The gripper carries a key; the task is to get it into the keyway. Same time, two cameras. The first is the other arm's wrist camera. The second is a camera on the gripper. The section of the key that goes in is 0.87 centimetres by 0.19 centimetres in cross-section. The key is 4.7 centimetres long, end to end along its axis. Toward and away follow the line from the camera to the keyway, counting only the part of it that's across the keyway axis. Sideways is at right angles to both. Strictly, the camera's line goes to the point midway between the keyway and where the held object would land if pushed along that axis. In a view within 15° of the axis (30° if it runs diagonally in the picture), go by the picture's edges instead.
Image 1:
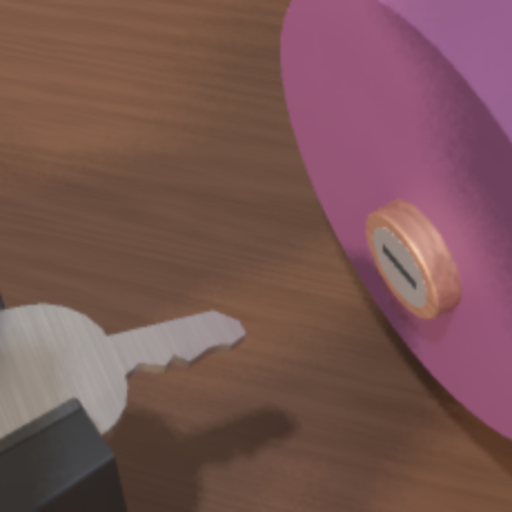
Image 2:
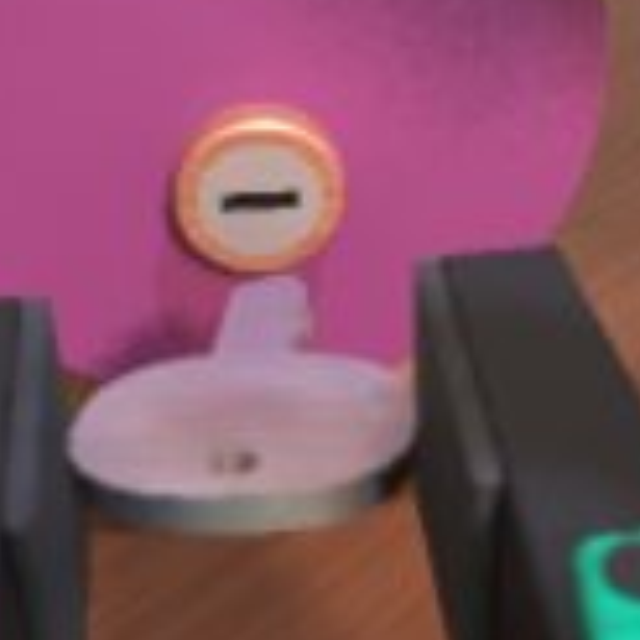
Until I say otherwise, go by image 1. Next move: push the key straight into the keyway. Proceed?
No. Tilt the key's back end 14° down in the image and 8° away from the camera, pivoting on its leading end. Twist it 3° clockwise, as seen from its back end. Shift the key 3.5 mm down in the image and 7.4 mm away from the camera. Then slide it straight in.
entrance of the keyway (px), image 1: (399, 267)
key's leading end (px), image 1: (241, 331)
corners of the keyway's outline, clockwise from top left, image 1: (383, 243), (416, 282), (415, 290), (382, 251)
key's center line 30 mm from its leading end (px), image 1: (58, 376)
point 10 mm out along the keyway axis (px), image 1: (349, 295)
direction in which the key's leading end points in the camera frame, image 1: [0.92, -0.14, 0.37]
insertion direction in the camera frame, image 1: [0.86, -0.41, 0.31]
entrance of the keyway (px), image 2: (260, 201)
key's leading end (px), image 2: (282, 286)
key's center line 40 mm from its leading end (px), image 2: (237, 469)
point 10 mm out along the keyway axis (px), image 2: (266, 246)
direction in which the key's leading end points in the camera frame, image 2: [0.09, -0.42, 0.90]
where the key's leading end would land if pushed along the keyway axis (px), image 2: (260, 137)
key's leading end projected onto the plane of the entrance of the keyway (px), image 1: (402, 239)
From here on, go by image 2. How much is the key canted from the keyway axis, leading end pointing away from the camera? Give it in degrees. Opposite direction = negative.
14
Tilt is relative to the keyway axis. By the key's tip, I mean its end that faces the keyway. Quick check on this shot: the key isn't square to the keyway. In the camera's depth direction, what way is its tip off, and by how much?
Away from the camera, 14°
